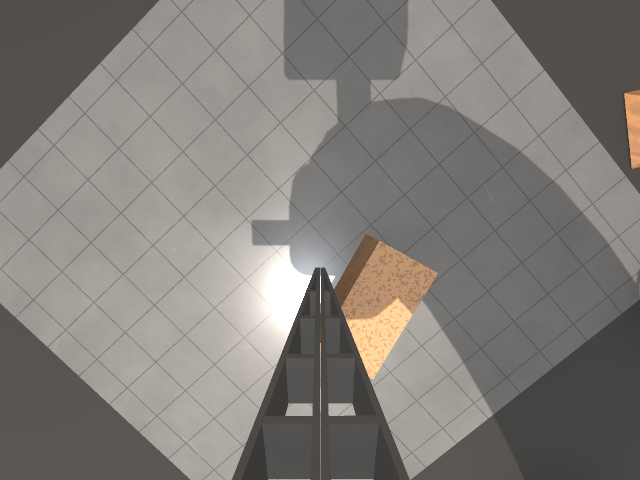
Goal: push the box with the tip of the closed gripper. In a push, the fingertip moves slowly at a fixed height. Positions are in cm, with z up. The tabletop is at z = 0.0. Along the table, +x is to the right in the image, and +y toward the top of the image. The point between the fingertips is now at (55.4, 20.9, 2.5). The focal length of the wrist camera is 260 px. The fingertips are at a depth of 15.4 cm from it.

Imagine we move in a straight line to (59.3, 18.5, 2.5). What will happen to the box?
It slides, and turns counterclockwise by about 45° (seen from above).
